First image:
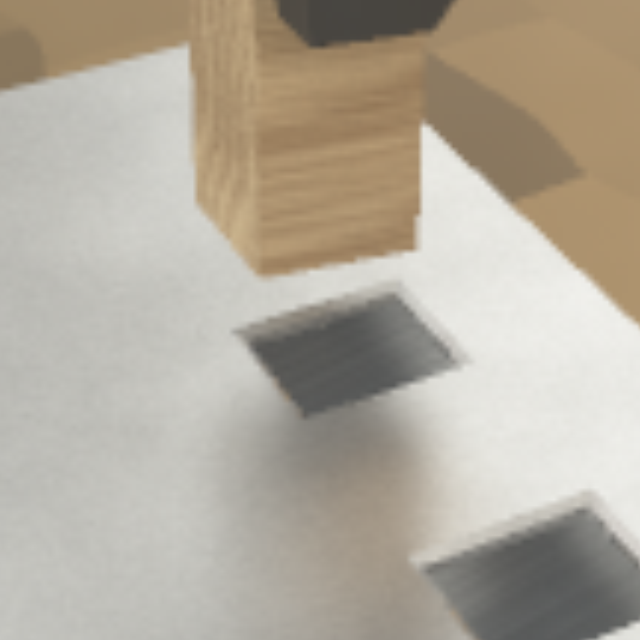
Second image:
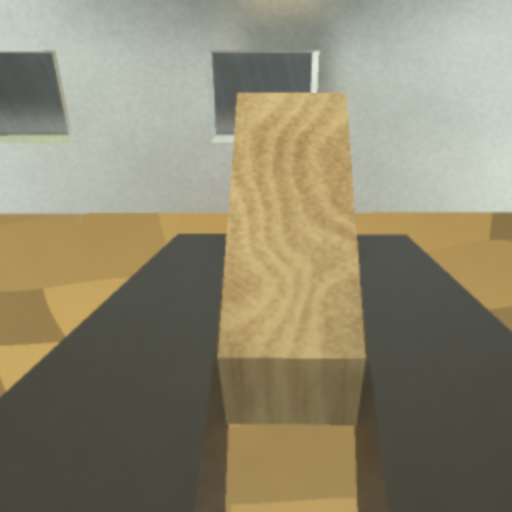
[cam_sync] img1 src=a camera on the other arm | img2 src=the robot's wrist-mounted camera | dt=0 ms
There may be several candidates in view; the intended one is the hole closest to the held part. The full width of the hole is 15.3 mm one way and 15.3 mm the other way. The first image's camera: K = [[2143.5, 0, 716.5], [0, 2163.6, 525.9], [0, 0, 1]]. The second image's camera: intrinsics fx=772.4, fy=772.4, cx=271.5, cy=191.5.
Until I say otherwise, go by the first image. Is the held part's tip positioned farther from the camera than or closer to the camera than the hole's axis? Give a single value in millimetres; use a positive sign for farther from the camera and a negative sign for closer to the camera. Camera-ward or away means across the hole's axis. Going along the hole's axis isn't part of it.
+3.7
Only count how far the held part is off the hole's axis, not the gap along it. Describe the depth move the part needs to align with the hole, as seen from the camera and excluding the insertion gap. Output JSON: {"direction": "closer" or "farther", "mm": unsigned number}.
{"direction": "closer", "mm": 3.7}
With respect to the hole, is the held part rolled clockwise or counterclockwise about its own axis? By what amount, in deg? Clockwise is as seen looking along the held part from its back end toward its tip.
counterclockwise, 1.2°
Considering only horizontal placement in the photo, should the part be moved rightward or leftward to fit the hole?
It should be moved rightward.
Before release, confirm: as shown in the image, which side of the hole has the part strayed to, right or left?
Left
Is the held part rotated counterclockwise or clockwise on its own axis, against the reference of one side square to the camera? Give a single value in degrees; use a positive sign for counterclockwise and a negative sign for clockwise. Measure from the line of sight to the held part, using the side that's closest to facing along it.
+23.3
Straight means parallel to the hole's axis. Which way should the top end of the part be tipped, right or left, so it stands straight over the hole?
It should be tipped left.
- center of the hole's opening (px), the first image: (352, 345)
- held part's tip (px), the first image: (305, 225)
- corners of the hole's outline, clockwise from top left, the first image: (243, 331), (394, 284), (463, 360), (306, 412)
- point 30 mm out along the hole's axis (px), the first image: (308, 41)
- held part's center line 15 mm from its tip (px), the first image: (305, 69)
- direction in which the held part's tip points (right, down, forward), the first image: [-0.11, 0.81, 0.58]
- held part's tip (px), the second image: (291, 132)
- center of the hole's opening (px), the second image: (262, 98)
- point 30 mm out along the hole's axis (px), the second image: (262, 229)
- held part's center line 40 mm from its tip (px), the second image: (291, 383)
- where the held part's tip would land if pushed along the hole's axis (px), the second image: (289, 91)
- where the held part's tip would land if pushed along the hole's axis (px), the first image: (321, 327)
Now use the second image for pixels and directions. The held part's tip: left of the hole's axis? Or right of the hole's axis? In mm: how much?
right, 4.3 mm
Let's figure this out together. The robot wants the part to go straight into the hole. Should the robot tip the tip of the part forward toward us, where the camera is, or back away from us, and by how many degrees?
Back away from us, 7.6 degrees.
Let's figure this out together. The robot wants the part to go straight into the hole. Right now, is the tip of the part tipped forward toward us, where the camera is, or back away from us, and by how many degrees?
Forward toward us, 7.6 degrees.
